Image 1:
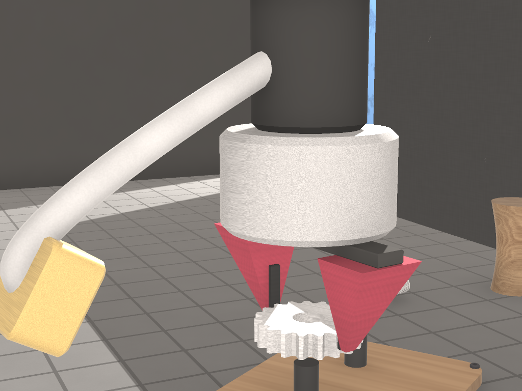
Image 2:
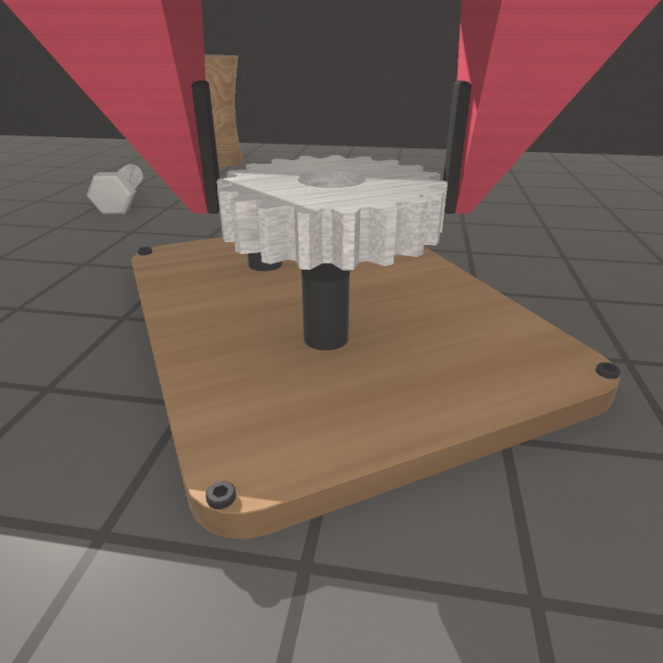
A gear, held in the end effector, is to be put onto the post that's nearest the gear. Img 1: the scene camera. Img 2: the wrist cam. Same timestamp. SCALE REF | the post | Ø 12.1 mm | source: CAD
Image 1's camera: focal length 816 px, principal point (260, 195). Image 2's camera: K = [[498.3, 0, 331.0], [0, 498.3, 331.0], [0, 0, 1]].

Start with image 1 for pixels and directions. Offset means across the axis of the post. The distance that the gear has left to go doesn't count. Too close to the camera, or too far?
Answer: Too close.
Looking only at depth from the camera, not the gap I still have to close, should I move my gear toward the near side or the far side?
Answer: Toward the far side.
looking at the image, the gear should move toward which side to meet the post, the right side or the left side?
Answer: the left side
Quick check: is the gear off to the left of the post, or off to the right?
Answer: It's off to the right.
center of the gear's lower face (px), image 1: (308, 339)
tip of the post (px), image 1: (306, 362)
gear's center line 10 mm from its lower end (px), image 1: (308, 319)
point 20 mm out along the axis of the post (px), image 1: (306, 322)
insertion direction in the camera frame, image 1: [0.00, 0.98, 0.18]
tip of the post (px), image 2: (325, 271)
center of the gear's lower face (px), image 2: (331, 226)
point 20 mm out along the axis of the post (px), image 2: (325, 191)
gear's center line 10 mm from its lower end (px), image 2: (331, 183)
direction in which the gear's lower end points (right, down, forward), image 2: [0.00, 0.86, 0.51]
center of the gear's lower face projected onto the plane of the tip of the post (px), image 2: (331, 271)
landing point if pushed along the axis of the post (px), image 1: (308, 363)
